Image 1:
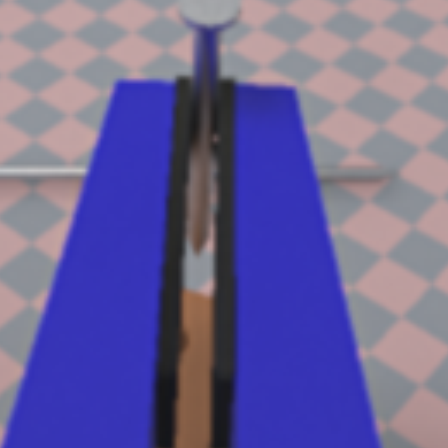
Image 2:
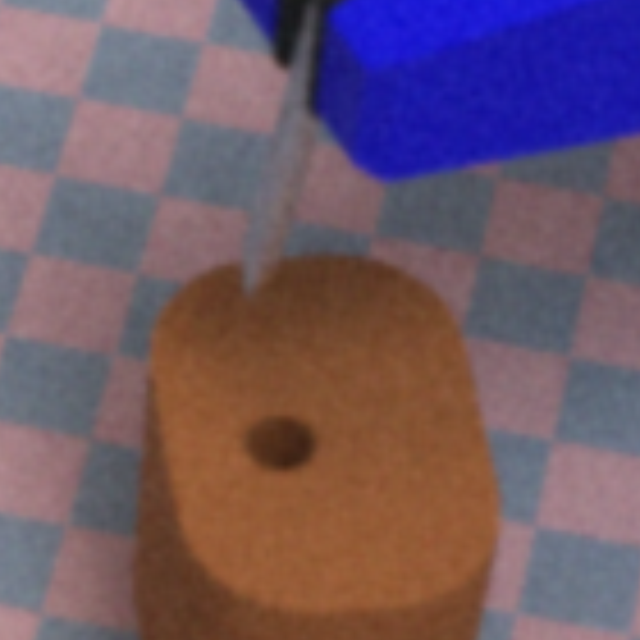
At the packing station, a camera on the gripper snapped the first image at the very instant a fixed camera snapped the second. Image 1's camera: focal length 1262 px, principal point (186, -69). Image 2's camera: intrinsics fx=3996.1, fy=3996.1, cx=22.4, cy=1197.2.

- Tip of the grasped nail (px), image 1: (197, 255)
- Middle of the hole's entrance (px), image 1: (169, 337)
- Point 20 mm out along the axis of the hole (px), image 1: (171, 220)
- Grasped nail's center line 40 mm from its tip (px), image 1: (208, 18)
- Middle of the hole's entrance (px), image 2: (280, 438)
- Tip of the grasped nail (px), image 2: (249, 297)
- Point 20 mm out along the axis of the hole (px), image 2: (305, 242)
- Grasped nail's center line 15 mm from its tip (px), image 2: (296, 130)
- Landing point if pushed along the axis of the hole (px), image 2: (235, 417)
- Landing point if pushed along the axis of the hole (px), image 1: (195, 326)

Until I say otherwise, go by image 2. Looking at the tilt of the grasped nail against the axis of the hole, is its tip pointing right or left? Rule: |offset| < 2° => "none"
Left

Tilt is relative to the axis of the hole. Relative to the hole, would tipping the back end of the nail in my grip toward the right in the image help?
No

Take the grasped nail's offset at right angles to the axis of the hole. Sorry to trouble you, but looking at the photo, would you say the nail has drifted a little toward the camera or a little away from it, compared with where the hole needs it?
away

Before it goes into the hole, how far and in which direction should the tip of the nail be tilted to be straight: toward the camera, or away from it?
5° away from the camera

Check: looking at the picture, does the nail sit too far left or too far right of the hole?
Too far left

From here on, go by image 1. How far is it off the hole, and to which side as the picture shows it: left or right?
3.1 mm to the right

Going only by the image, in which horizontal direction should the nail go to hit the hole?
Leftward

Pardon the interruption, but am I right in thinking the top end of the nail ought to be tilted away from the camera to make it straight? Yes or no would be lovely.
Yes
